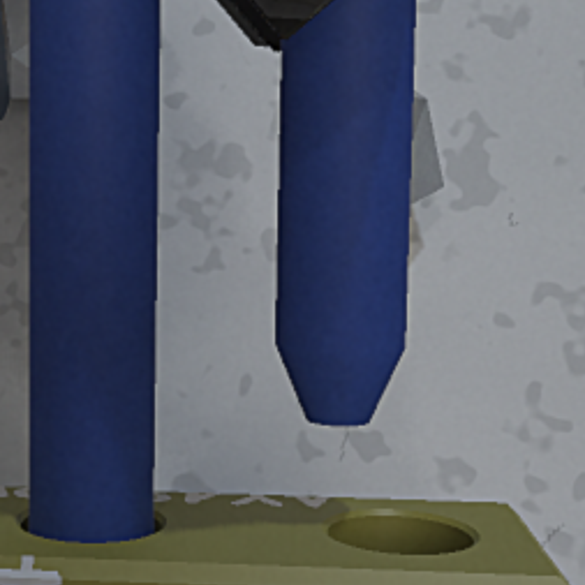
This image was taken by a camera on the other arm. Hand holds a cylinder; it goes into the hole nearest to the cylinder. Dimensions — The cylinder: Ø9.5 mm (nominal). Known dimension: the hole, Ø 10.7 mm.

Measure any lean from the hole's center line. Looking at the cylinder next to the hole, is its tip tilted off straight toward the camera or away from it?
Its tip is tilted off toward the camera.

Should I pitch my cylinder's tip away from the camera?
Yes.

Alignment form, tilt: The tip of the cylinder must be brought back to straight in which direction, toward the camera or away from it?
The tip must be brought back 2.0° away from the camera.

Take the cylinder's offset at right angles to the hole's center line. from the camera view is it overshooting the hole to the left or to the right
to the left

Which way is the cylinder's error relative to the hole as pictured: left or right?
Left
